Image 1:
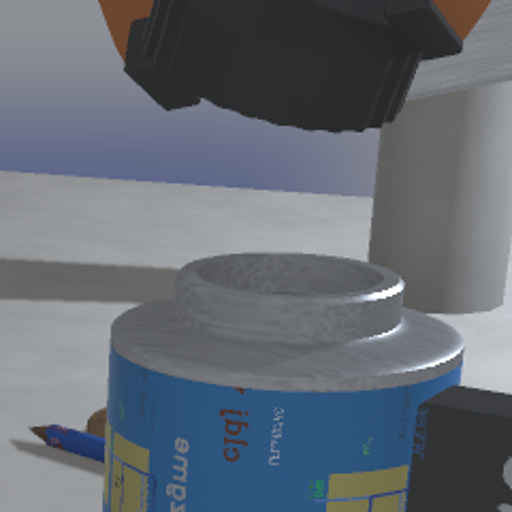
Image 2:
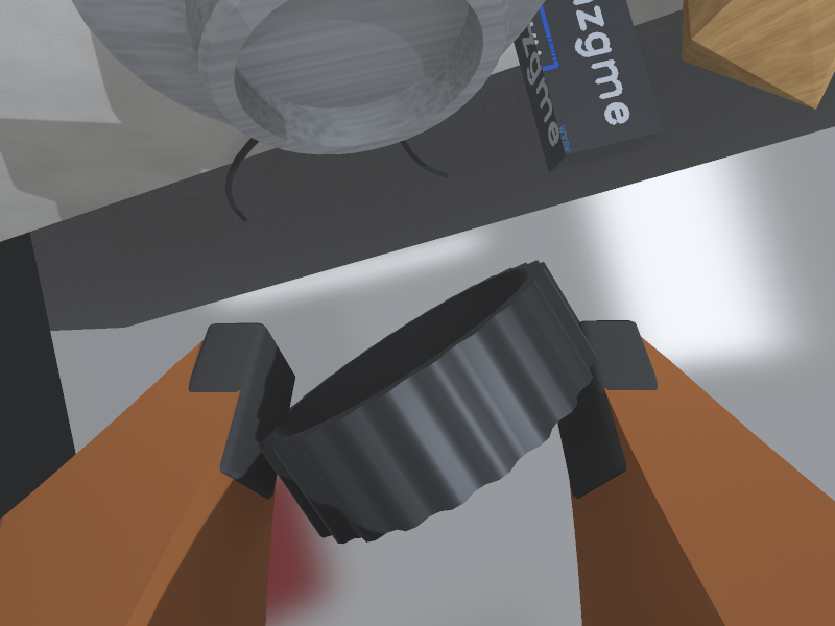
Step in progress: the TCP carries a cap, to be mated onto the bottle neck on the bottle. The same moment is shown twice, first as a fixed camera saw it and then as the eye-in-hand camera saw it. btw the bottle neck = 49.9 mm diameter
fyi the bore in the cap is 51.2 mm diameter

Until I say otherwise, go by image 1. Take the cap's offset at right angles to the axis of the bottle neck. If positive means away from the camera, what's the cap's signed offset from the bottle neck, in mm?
-4.3 mm
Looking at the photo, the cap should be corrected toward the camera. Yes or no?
No
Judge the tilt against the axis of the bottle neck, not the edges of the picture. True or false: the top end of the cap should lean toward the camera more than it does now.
False
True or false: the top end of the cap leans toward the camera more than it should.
True
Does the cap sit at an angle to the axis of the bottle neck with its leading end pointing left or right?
left
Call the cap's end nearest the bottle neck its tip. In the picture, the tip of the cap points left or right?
left
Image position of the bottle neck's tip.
(288, 274)
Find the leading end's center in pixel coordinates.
(270, 72)
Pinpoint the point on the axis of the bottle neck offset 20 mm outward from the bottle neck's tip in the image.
(296, 184)
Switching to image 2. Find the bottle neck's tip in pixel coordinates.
(364, 84)
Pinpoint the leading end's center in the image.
(401, 344)
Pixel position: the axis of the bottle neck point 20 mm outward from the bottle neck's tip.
(392, 197)
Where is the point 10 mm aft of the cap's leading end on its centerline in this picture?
(430, 390)
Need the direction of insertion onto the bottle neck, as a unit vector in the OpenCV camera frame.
[-0.24, -0.97, 0.04]
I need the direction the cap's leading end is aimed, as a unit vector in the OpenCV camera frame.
[-0.53, -0.84, -0.08]
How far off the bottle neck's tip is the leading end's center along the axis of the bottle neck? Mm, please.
44.2 mm
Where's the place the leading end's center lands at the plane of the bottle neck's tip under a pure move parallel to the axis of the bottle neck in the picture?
(343, 113)
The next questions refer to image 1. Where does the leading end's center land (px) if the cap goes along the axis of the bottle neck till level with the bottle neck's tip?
(255, 277)
